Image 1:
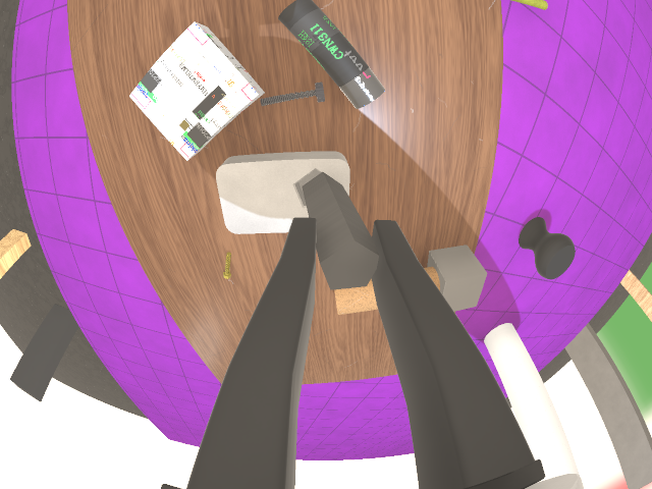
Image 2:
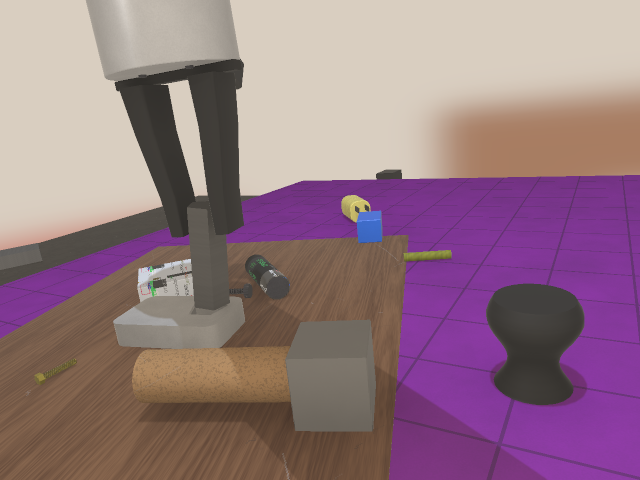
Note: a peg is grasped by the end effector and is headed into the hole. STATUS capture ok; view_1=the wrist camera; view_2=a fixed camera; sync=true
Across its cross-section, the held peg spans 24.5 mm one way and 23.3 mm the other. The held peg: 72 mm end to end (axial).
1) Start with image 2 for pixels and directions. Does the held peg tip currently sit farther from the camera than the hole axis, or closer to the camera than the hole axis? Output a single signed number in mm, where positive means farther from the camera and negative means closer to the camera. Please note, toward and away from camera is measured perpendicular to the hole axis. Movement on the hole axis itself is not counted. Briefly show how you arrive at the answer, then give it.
Image 2: leading end at (211, 302), hole at (207, 307)
Image 1: leading end at (322, 191), hole at (315, 190)
Let g be the gap along the axis, d the offset away from image 2's camera, and s the offset to the right in image 2
s ≈ 3.5 mm
In image 2 it looks 2.7 mm out along the axis: 0.93 g + 0.36 d = 2.7
In image 1 it looks 0.8 mm out along the axis: 0.4 g - 0.78 d - 0.48 s = 0.8
Solving: g = 3.4 mm, d = -1.4 mm
=> -1.4

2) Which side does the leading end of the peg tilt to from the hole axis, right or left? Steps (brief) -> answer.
Leading end at (211, 302)
50 mm back along its center line: (207, 236)
If it were straight, that would be at (199, 235)
The difference has a component of 7.3 px right
At about 1.5 px/mm, that's 7.3 / 1.5 = 4.9 mm
Its tail end leans asin(4.9 / 50) = 6° that way, so its leading end points left
=> left

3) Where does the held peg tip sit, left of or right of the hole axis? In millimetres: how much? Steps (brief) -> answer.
Leading end at (211, 302), hole at (207, 307)
Gap along the axis ≈ 3.4 mm
Pushed straight in, it lands at (212, 307)
Its miss has a component of 5.0 px right
Scale that way ≈ 1.44 px/mm
Offset = 5.0 / 1.44 = 3.5 mm
=> right, 3.5 mm

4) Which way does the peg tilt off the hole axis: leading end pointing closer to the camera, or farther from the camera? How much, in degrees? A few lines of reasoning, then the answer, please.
If it were straight, the peg would be seen about 69° from end-on
It's seen about 65° from end-on
Its tail end leans 69 - 65 = 4° closer to the camera, so its leading end points farther from the camera
=> farther, 4 degrees
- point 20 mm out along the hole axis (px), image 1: (316, 205)
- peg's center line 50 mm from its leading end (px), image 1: (339, 237)
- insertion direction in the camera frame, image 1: [-0.05, -0.57, 0.82]
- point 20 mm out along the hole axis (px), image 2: (202, 281)
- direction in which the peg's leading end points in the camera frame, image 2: [-0.01, 0.95, 0.31]
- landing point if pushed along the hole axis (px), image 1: (321, 189)

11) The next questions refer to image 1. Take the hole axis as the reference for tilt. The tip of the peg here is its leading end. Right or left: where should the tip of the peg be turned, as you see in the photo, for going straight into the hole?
right

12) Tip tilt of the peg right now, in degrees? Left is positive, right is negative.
+7°
